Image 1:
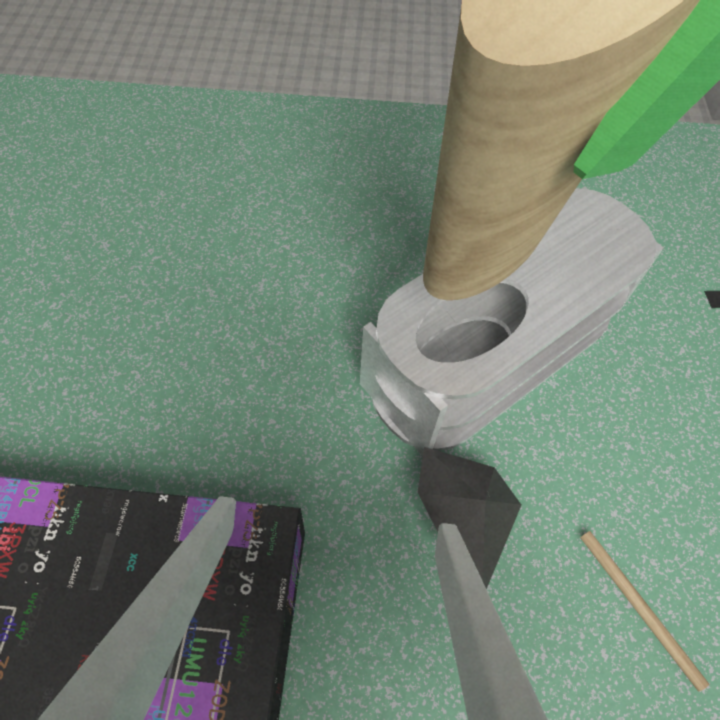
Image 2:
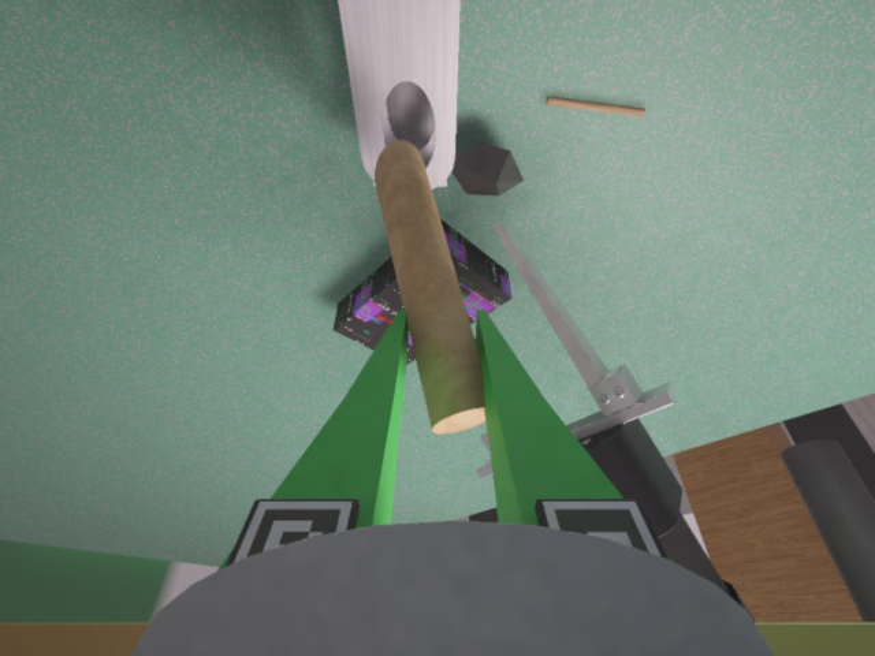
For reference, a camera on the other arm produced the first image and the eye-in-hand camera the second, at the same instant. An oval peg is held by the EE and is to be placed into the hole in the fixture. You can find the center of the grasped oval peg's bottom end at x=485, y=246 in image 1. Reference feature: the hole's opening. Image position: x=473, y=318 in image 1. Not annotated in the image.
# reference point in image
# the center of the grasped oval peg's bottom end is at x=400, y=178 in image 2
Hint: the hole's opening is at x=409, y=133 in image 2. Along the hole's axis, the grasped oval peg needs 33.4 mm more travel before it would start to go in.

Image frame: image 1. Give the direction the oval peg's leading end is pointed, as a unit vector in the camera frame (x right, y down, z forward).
[0.06, 0.16, 0.99]

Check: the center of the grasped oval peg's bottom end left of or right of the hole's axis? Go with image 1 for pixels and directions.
Left

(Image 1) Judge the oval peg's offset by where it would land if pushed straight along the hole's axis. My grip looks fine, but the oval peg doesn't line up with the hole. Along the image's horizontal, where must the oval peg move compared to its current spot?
To the right of it.

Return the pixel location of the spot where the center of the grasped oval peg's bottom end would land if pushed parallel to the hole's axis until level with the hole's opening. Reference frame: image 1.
x=463, y=316

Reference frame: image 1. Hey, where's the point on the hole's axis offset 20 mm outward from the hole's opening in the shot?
x=486, y=279

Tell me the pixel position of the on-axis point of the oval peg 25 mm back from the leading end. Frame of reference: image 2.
x=413, y=229

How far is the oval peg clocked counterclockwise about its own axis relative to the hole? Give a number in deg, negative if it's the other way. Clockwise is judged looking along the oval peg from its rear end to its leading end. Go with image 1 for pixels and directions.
0

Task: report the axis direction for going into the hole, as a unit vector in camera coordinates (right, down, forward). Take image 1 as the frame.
[-0.03, 0.50, 0.86]

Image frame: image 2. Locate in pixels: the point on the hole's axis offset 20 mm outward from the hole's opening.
x=407, y=156

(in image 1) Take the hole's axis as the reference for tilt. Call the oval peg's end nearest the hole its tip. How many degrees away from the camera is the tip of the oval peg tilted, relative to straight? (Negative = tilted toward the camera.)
22°

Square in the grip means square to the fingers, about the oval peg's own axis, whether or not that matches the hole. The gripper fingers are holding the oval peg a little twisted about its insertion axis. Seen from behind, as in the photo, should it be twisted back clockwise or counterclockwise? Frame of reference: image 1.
Counterclockwise

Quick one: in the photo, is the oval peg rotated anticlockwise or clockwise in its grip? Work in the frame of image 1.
It's rotated clockwise in its grip.

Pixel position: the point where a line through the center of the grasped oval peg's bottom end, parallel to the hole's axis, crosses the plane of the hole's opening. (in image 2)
x=404, y=137

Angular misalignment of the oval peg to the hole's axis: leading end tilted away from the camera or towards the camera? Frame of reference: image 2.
Towards

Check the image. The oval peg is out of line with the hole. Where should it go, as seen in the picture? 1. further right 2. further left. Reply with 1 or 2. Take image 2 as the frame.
1

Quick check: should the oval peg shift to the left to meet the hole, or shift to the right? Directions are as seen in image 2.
It should shift to the right.

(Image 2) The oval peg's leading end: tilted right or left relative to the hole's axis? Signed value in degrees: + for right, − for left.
-16

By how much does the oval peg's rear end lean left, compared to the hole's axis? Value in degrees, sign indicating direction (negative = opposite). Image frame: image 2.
-16
